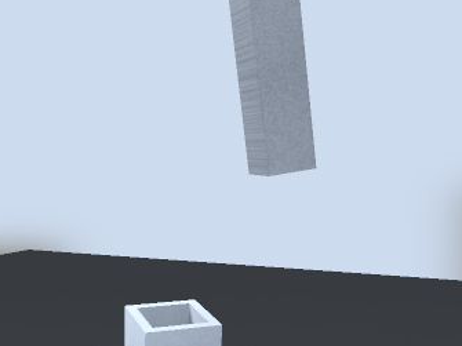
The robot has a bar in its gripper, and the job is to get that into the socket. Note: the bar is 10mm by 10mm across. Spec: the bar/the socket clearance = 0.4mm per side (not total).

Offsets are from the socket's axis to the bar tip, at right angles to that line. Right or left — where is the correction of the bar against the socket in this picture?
Left
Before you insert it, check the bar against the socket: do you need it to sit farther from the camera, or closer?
Closer
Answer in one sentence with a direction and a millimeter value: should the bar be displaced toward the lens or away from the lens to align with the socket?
It should be displaced 10.4 mm toward the lens.
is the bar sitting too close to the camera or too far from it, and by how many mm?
too far from the camera, 10.4 mm
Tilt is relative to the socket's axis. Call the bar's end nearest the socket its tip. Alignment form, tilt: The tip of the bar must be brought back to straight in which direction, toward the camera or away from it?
The tip must be brought back 2.3° away from the camera.
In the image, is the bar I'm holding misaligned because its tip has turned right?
Yes
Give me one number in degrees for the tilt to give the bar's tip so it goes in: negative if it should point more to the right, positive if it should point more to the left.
+9.3°
